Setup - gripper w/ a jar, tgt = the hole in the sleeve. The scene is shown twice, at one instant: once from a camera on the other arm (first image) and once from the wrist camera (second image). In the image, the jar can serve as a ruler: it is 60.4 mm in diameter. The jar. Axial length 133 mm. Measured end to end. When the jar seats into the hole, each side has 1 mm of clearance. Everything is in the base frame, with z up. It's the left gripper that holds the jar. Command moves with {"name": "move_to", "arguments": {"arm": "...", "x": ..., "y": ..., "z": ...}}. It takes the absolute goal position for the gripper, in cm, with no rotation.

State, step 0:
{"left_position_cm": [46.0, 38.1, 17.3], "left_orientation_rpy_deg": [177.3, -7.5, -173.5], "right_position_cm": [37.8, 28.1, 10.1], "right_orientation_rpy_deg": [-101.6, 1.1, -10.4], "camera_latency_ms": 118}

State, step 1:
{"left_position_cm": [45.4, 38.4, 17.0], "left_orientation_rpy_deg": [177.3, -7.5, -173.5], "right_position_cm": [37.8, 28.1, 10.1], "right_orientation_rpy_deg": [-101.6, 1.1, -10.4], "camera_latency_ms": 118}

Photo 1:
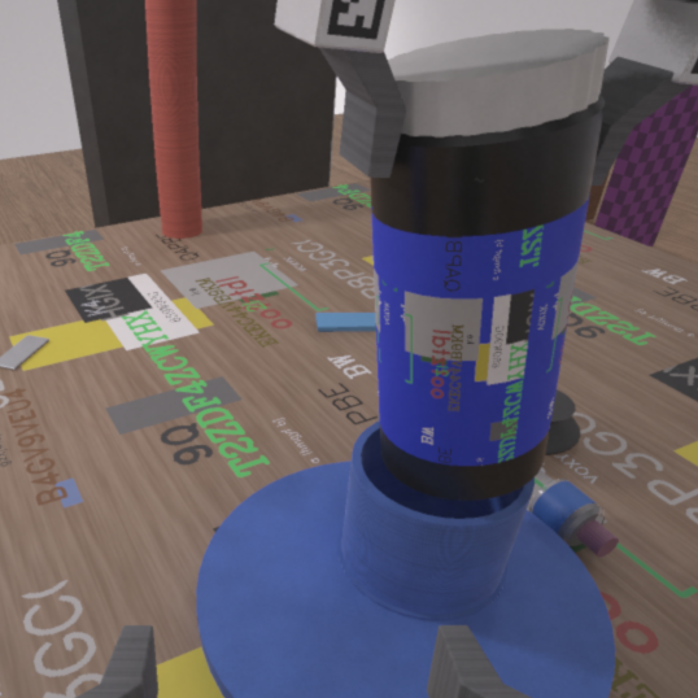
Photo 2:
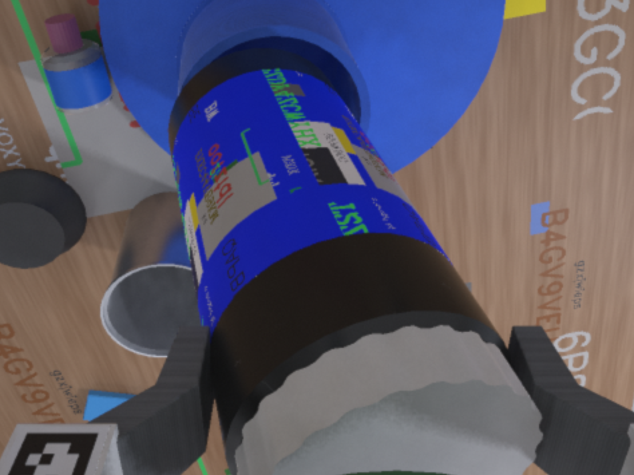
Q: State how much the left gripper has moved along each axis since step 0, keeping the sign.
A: [-0.6, 0.3, -0.3]
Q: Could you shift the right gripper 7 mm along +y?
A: {"name": "move_to", "arguments": {"arm": "right", "x": 37.8, "y": 28.8, "z": 10.1}}
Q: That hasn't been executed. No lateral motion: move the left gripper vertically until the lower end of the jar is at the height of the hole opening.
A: {"name": "move_to", "arguments": {"arm": "left", "x": 45.4, "y": 38.4, "z": 16.6}}
